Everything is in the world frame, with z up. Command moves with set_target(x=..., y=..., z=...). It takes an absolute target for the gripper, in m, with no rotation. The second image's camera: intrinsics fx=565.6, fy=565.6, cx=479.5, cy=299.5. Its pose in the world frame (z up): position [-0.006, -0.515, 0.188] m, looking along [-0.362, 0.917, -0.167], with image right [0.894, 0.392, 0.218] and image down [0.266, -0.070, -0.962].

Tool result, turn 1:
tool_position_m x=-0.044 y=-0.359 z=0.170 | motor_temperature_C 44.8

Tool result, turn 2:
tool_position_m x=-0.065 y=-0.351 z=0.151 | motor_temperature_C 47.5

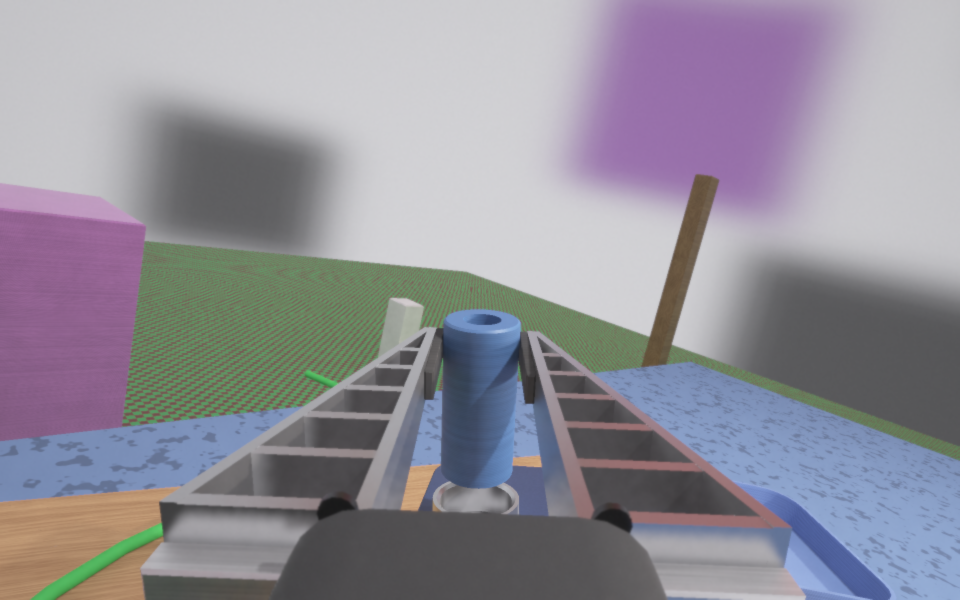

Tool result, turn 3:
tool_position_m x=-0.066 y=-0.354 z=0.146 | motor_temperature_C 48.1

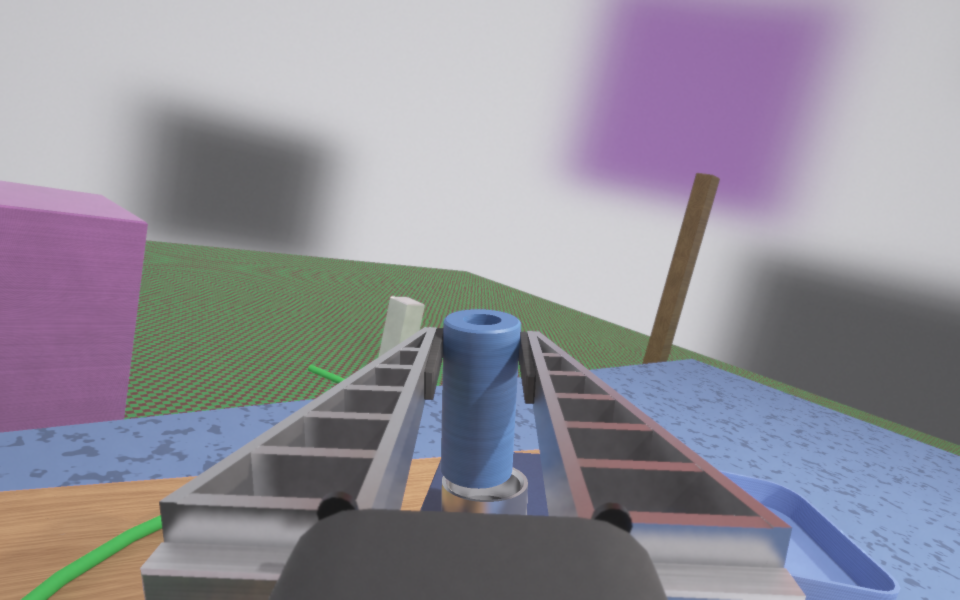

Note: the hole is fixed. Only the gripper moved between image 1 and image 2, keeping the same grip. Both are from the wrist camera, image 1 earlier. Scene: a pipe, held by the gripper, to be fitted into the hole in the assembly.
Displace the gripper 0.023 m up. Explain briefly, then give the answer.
Now at x=-0.066 y=-0.354 z=0.146
Move by x=0.000 y=0.000 z=0.023
x: -0.066 + 0.000 = -0.066
y: -0.354 + 0.000 = -0.354
z: 0.146 + 0.023 = 0.169
=> set_target(x=-0.066, y=-0.354, z=0.169)
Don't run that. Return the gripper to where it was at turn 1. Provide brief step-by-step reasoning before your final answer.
Now at x=-0.066 y=-0.354 z=0.146
Move by x=0.022 y=-0.005 z=0.024
x: -0.066 + 0.022 = -0.044
y: -0.354 - 0.005 = -0.359
z: 0.146 + 0.024 = 0.170
=> set_target(x=-0.044, y=-0.359, z=0.170)
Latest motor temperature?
48.1 C
